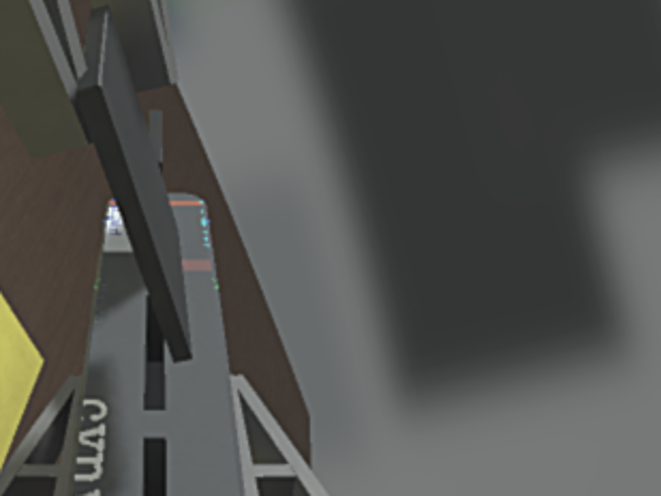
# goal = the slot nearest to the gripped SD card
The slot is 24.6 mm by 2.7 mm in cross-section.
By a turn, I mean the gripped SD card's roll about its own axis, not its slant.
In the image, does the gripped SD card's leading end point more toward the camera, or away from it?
Away
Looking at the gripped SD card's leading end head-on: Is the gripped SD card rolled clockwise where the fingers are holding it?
Yes
